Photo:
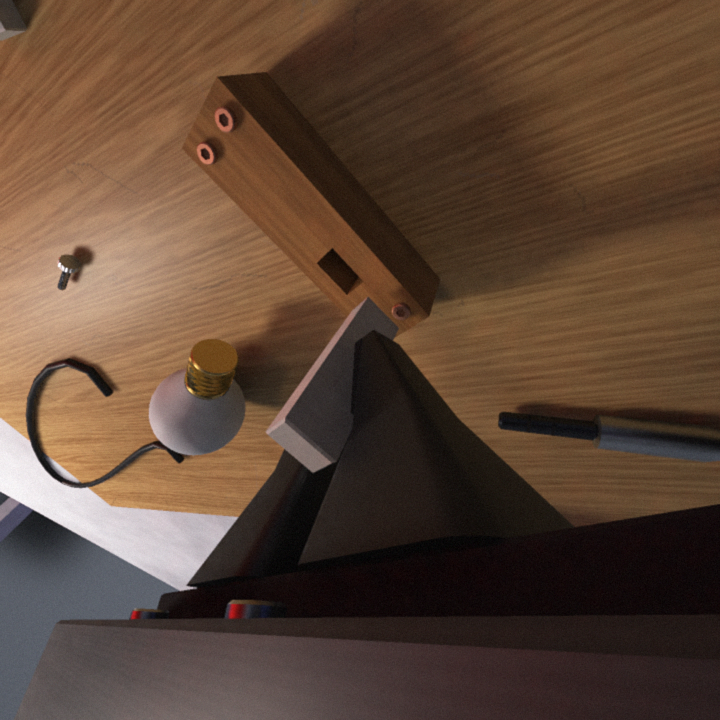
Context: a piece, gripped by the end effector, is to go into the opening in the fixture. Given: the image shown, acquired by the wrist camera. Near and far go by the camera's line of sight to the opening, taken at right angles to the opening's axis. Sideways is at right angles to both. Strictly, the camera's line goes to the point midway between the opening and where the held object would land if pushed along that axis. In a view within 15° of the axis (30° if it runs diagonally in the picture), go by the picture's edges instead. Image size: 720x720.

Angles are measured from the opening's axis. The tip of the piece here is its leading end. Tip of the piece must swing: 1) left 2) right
1
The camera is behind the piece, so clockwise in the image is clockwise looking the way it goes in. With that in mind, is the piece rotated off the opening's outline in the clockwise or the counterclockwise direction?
It's rotated off in the counterclockwise direction.
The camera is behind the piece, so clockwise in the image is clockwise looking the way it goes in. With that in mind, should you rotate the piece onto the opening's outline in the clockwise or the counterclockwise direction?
Rotate it in the clockwise direction.
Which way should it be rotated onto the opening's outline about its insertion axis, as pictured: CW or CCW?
CW
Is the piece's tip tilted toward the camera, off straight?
No.
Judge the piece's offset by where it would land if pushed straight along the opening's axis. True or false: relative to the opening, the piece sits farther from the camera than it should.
True
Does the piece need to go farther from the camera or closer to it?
Closer to the camera, by 3 mm.
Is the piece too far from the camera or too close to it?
Too far from the camera, by 3 mm.
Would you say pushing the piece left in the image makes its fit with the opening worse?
No
